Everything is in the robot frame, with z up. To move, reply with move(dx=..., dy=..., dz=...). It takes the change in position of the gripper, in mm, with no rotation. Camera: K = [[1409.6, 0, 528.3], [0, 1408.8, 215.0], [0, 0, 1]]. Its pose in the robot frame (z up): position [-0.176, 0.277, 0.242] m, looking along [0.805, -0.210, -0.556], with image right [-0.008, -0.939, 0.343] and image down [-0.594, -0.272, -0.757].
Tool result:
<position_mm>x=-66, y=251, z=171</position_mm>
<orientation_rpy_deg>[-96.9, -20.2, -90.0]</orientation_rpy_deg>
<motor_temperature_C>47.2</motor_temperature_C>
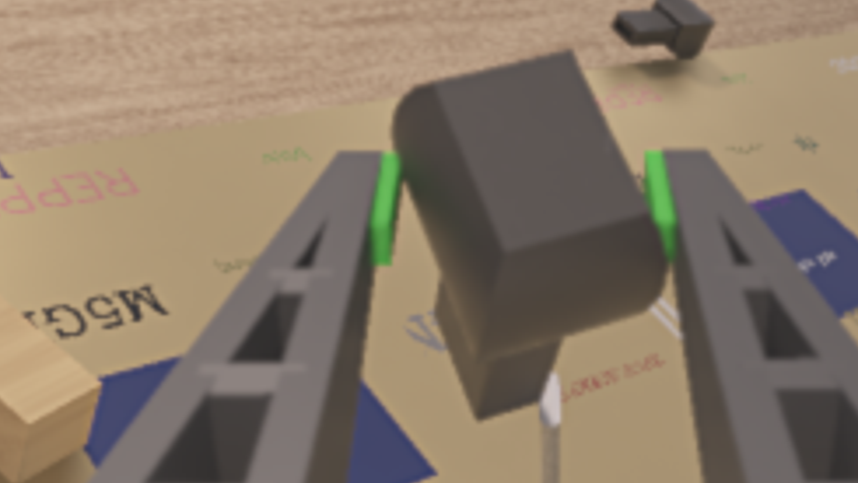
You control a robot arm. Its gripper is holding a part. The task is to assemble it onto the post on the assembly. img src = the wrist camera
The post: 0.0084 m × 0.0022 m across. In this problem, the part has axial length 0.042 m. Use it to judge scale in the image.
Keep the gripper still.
move(dx=0, dy=0, dz=0)
